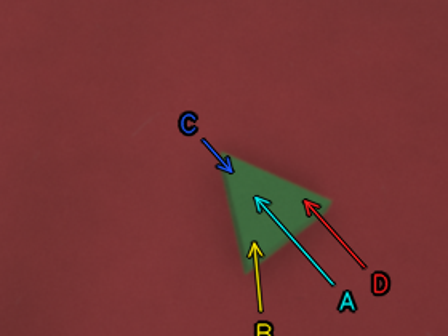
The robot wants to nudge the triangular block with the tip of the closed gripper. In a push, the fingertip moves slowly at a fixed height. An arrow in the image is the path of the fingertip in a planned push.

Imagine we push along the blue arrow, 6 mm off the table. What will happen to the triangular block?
It slides along with almost no turn.
